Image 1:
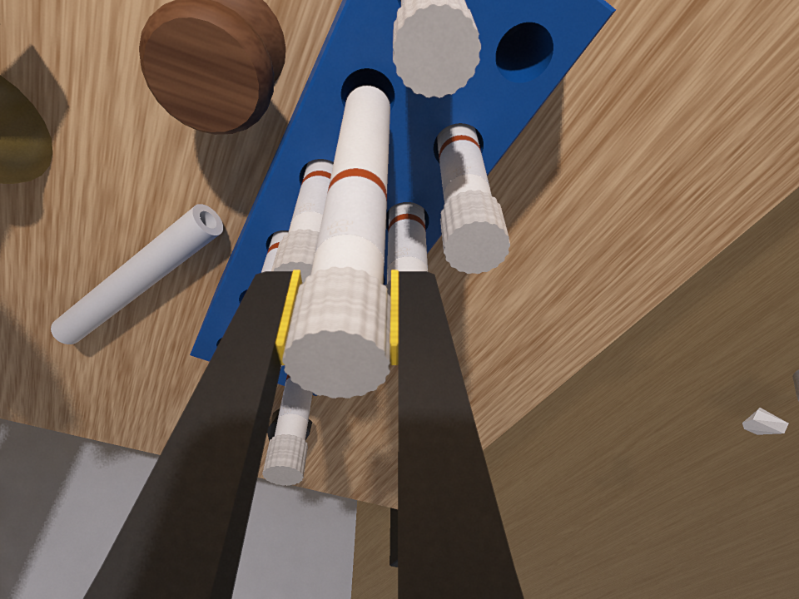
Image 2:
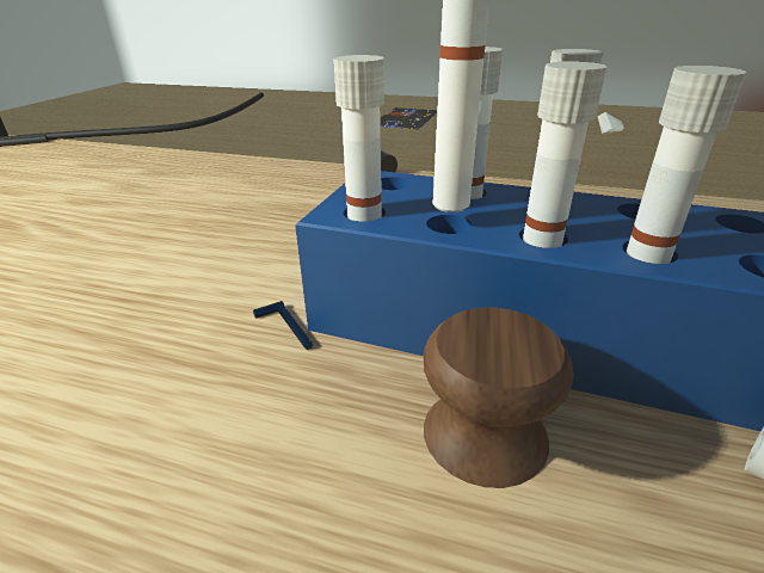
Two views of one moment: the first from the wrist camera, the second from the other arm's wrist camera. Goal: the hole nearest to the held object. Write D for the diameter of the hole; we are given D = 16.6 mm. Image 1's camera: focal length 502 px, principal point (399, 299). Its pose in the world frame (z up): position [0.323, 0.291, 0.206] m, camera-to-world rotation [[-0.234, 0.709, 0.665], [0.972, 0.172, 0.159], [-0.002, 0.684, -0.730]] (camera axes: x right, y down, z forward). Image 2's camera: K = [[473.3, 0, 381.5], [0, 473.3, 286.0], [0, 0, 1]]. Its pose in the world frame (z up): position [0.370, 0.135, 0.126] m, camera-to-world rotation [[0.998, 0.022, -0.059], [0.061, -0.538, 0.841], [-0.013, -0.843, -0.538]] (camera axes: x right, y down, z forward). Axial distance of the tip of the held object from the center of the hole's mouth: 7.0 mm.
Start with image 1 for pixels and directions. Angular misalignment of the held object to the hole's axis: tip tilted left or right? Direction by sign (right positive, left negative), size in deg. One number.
0
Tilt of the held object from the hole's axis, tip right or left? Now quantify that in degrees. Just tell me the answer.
0°
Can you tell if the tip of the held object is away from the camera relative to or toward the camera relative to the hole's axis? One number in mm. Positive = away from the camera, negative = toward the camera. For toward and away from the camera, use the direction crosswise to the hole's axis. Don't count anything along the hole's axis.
0
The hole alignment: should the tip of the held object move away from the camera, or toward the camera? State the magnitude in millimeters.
0 mm
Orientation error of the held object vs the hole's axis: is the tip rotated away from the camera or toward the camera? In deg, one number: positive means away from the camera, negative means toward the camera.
0
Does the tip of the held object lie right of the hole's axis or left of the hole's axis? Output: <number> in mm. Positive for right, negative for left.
0
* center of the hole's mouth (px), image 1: (367, 96)
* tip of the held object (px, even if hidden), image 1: (368, 107)
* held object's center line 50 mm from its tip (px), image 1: (357, 198)
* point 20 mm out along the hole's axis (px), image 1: (364, 124)
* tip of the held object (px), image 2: (451, 205)
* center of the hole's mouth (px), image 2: (448, 223)
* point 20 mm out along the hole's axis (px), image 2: (452, 171)
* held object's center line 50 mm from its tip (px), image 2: (462, 52)
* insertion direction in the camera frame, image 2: [0.01, 0.84, 0.54]
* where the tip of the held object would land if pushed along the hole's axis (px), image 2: (449, 223)
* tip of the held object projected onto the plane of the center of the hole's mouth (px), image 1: (369, 98)
